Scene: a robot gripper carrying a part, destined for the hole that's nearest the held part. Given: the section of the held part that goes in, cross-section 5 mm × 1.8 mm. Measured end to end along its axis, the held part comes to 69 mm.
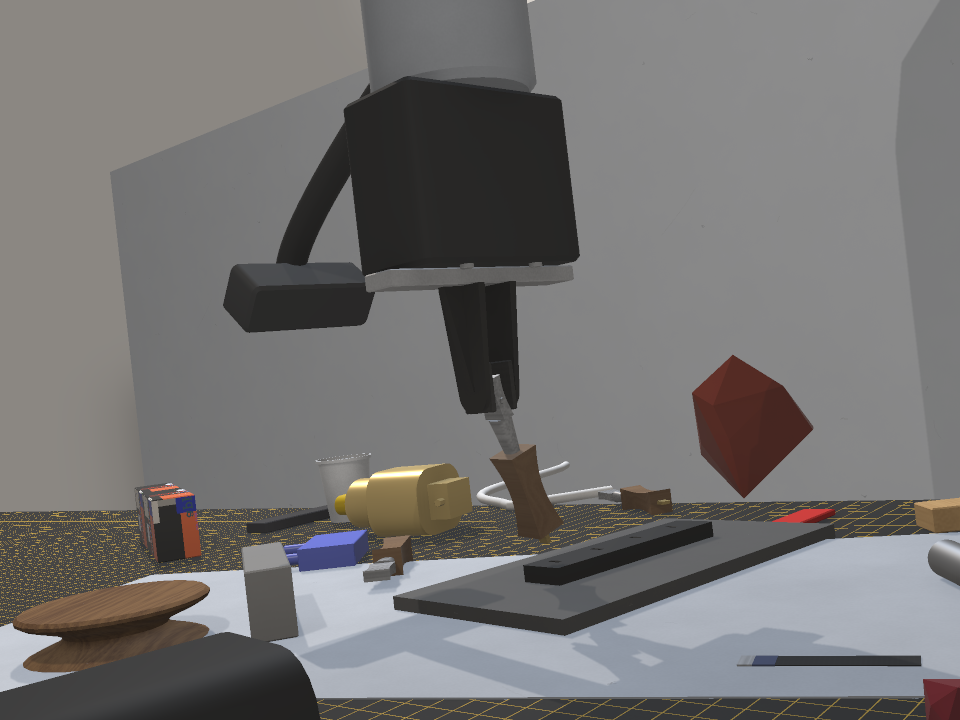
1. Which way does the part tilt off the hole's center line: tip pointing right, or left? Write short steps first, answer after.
Tip at x=545, y=542
50 mm back along its center line: x=502, y=424
If it were straight, that would be at x=530, y=412
The difference has a component of 28.8 px left
At about 2.64 px/mm, that's 28.8 / 2.64 = 10.9 mm
Its top leans asin(10.9 / 50) = 13° that way, so its tip points right
=> right

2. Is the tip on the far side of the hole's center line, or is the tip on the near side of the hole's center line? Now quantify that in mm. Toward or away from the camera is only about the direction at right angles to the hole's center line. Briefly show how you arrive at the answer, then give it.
Tip at x=545, y=542, hole at x=555, y=561
Gap along the axis ≈ 8.0 mm
Pushed straight in, it lands at x=548, y=563
Its miss has a component of 1.1 px to the near side
Scale that way ≈ 0.49 px/mm
Offset = 1.1 / 0.49 = 2.2 mm
=> near side, 2.2 mm

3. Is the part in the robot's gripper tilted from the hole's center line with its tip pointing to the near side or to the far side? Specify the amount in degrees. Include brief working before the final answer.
If it were straight, the part would be seen about 81° from end-on
It's seen about 67° from end-on
Its top leans 81 - 67 = 14° to the near side, so its tip points to the far side
=> far side, 14°
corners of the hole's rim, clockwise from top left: x=548, y=561, x=552, y=560, x=561, y=561, x=558, y=562
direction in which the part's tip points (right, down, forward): [0.34, 0.92, 0.21]
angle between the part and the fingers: 19°
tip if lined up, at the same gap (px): x=552, y=540
